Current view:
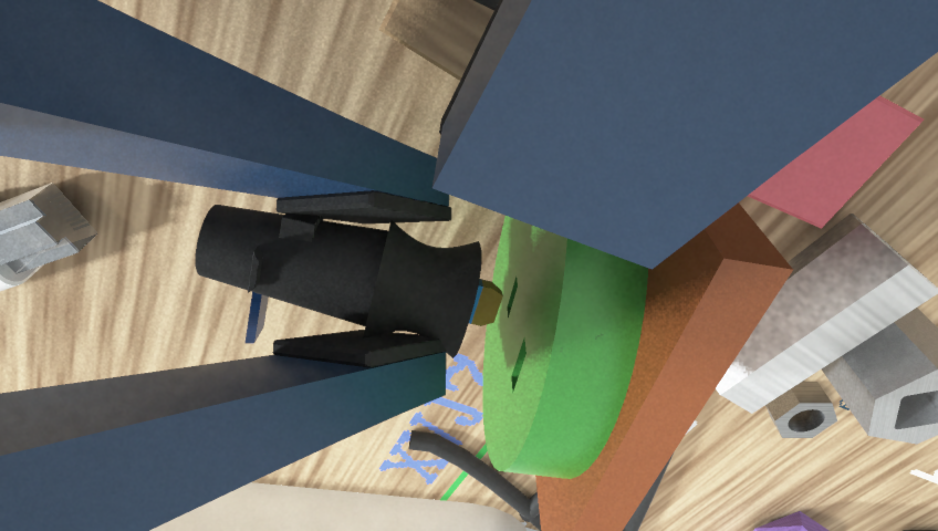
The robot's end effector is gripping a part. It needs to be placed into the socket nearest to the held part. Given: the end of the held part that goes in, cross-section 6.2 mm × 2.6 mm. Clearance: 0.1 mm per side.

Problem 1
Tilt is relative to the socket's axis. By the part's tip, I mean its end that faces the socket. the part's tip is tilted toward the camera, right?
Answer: no

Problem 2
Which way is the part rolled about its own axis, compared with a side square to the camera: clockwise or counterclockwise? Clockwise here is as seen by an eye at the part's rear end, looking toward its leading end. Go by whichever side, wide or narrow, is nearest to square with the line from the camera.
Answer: Clockwise

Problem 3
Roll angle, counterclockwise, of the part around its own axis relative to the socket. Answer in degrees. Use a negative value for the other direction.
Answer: 12.8

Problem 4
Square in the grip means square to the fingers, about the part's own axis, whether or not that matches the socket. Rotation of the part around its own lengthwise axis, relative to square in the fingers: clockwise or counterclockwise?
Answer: Clockwise

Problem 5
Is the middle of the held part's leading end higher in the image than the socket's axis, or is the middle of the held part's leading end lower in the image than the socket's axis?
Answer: Lower

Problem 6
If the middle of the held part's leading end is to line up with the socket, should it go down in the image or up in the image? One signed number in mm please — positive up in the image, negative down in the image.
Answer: 2

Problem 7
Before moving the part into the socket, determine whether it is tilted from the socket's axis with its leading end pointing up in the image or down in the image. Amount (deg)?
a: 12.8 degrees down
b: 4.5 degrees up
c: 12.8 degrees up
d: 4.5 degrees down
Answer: d

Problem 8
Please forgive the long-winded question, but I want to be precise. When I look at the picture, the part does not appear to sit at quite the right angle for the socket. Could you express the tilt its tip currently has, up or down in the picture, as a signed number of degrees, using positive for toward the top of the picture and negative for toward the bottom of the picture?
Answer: -4.5°

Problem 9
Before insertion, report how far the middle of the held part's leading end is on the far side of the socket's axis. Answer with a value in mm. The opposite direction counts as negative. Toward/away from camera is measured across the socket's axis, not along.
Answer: -3

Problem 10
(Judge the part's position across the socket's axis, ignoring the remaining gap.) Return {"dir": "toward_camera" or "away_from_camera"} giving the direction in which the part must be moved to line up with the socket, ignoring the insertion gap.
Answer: {"dir": "away_from_camera"}
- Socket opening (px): x=512, y=297
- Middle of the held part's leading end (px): x=497, y=306
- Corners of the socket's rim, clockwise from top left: x=516, y=274, x=517, y=286, x=508, y=318, x=507, y=307
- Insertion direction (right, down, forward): [0.98, 0.15, 0.10]
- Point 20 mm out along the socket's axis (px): x=381, y=277
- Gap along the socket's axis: 3 mm
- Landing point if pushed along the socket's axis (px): x=514, y=309
